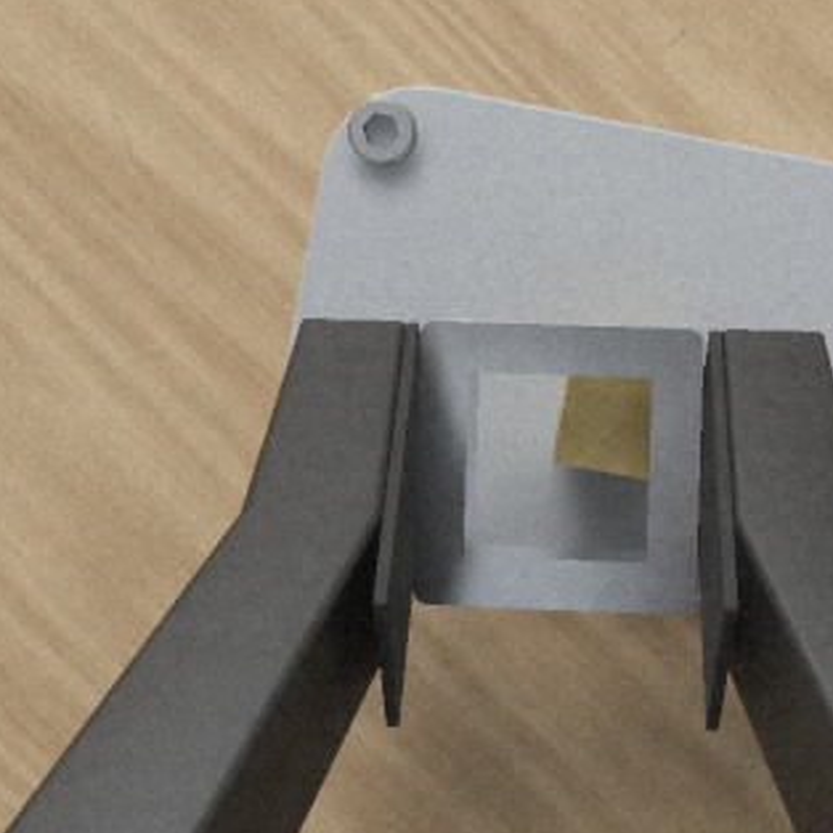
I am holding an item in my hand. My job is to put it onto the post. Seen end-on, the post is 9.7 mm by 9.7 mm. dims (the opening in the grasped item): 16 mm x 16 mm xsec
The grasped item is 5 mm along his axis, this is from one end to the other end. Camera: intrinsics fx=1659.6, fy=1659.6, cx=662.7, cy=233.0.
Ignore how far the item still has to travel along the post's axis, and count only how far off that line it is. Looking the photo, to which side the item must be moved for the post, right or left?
Right
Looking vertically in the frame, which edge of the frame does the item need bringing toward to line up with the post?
The top edge
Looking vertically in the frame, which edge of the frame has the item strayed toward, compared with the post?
The bottom edge
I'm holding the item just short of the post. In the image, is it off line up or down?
down
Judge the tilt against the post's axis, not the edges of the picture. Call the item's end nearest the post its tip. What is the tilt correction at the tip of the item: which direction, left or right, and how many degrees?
Left, 6°
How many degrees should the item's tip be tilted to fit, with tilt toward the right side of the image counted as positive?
-6°
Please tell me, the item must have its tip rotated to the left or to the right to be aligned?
To the left.
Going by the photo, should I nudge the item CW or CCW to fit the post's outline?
Nudge it 9° CW.
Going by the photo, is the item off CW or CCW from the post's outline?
It's off 9° CCW.
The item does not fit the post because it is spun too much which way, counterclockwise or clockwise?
counterclockwise
